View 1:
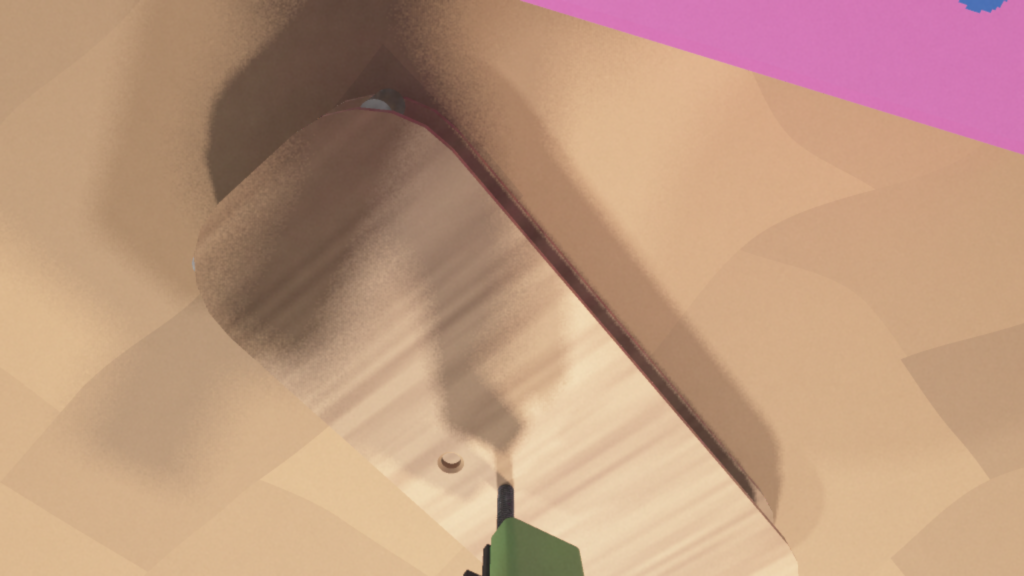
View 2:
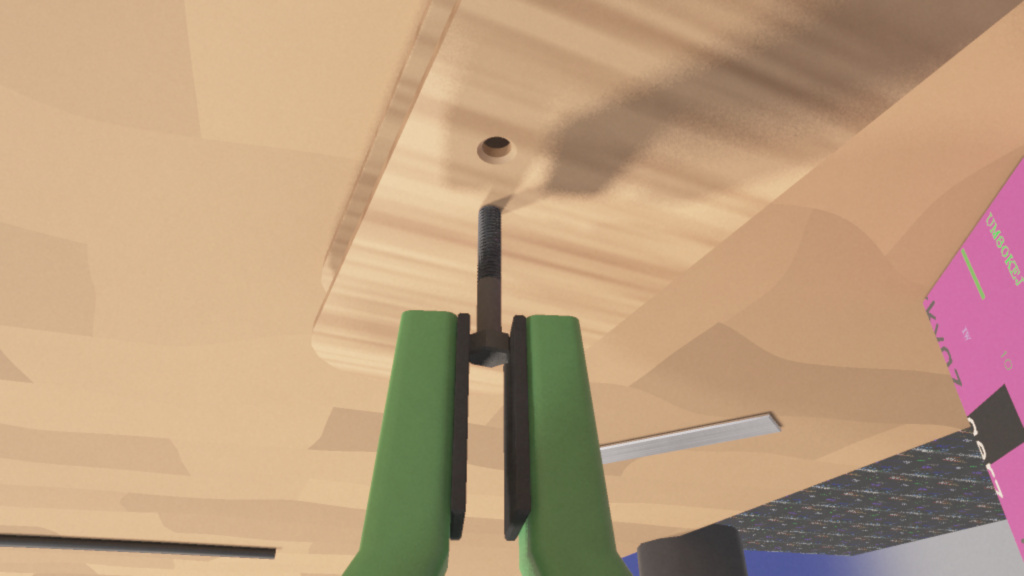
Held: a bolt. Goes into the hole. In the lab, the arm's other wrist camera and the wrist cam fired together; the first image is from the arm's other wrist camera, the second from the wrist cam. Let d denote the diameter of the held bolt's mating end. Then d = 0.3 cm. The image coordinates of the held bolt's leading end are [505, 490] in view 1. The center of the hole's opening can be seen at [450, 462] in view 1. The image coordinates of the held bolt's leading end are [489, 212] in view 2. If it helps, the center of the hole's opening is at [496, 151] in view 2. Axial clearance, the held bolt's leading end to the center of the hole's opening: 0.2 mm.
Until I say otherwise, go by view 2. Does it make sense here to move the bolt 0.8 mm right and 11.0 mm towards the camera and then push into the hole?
Yes. It's already straight, so go ahead.
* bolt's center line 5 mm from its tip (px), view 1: [505, 510]
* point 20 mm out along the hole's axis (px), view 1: [439, 553]
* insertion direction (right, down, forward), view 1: [0.00, -0.41, 0.91]
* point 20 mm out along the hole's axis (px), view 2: [497, 303]
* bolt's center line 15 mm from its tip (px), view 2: [489, 314]
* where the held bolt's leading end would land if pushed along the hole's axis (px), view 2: [489, 211]
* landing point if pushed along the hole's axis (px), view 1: [505, 489]
